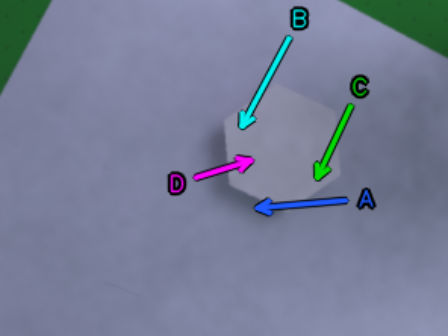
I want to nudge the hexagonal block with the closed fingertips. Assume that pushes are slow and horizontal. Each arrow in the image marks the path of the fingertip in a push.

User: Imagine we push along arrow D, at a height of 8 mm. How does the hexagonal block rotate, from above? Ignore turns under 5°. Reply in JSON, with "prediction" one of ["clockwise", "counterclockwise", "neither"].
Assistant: {"prediction": "neither"}
